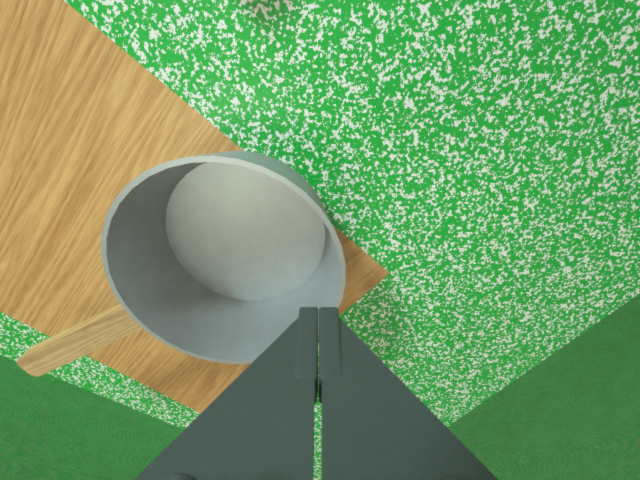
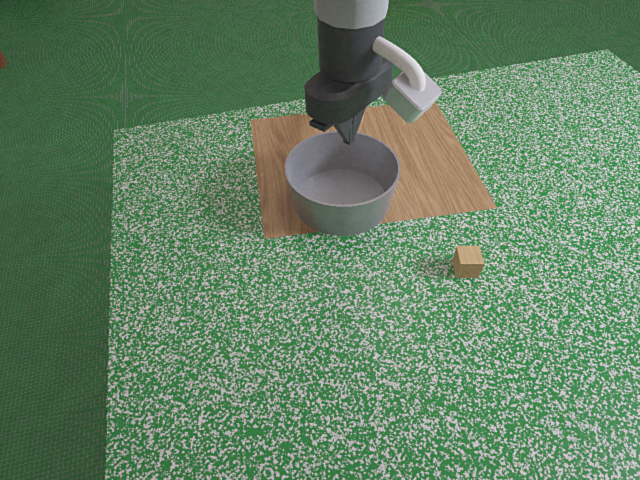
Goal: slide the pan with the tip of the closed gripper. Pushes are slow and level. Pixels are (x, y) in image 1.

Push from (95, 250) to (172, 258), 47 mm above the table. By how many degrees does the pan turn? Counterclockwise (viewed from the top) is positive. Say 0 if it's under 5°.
0
